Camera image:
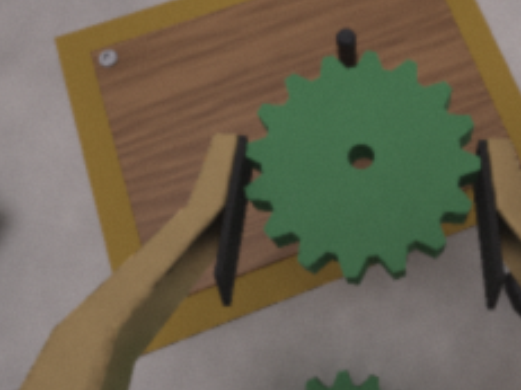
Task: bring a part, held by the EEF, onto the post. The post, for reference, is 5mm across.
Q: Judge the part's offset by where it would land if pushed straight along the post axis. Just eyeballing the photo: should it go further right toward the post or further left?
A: It should go further left.
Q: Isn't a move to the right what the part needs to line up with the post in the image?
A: No
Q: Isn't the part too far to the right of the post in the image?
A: Yes
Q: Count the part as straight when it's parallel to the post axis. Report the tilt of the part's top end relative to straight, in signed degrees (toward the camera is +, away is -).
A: -4°
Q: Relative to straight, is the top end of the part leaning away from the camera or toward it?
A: It leans 4 degrees away from the camera.
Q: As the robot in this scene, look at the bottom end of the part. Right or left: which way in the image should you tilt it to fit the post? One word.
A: left
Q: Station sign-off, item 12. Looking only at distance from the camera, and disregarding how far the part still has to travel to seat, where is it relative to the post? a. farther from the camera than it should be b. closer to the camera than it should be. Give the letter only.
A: b
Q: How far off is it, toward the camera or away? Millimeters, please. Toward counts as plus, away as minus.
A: +36.8 mm
